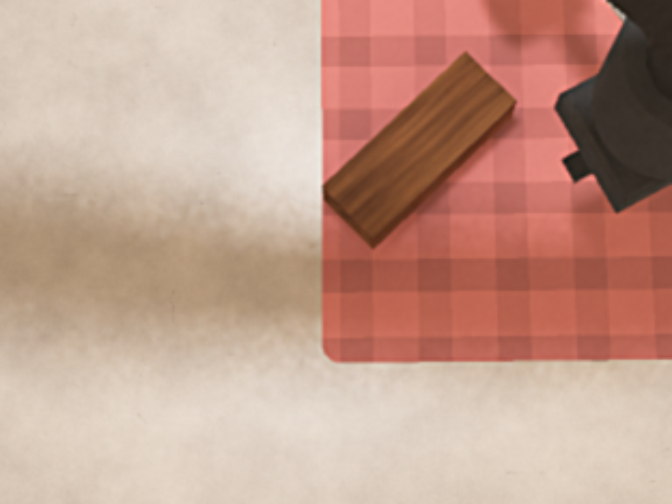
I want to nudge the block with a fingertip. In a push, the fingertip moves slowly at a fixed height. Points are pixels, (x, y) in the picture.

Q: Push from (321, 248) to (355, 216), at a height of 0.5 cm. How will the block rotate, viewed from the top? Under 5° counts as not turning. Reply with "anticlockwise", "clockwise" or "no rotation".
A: no rotation
